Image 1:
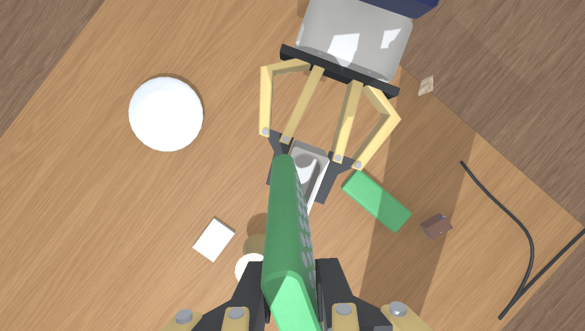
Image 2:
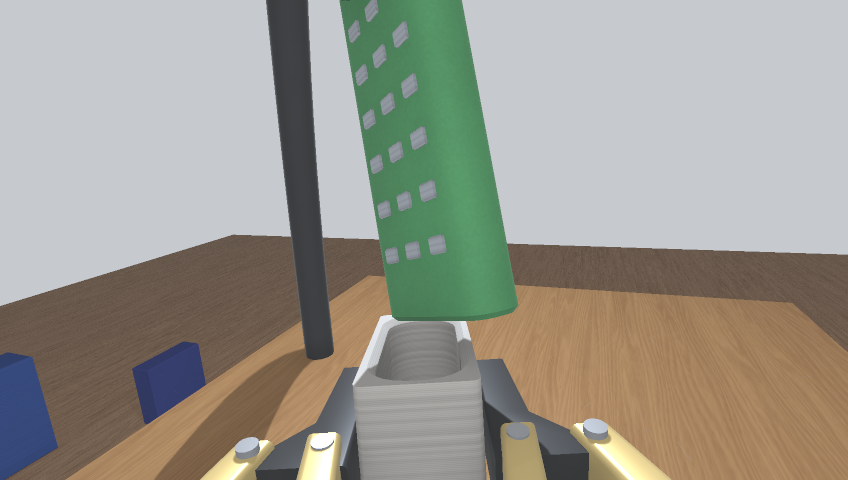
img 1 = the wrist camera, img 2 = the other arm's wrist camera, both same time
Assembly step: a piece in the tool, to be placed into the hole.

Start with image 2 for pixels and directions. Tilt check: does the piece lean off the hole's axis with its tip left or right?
right
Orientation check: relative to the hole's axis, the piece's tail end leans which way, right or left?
left
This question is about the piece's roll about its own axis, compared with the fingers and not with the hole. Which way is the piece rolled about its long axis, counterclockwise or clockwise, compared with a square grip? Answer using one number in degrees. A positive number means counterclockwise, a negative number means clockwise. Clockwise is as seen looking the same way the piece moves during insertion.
13
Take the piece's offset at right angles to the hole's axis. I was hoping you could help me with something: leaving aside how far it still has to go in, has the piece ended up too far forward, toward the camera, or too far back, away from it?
forward
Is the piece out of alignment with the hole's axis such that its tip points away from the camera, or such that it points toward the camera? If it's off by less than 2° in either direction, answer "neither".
toward
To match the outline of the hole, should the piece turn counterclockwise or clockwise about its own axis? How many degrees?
36° clockwise
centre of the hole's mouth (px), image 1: (298,188)
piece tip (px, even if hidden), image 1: (289,181)
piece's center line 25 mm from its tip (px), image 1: (290,201)
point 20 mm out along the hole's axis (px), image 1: (298,197)
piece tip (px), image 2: (449,316)
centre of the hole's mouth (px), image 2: (419,340)
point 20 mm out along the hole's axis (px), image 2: (414,262)
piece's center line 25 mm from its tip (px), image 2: (431,215)
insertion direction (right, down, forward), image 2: [0.07, 0.99, 0.10]
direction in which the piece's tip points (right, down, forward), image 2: [0.17, 0.98, -0.06]
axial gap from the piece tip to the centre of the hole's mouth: 6.9 mm
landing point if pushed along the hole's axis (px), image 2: (451,343)
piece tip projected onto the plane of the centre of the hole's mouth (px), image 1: (289,179)
